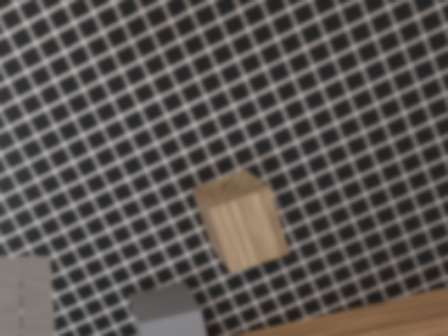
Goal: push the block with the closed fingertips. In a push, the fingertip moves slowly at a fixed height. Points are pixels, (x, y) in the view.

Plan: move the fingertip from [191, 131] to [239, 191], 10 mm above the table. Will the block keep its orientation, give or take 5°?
No.
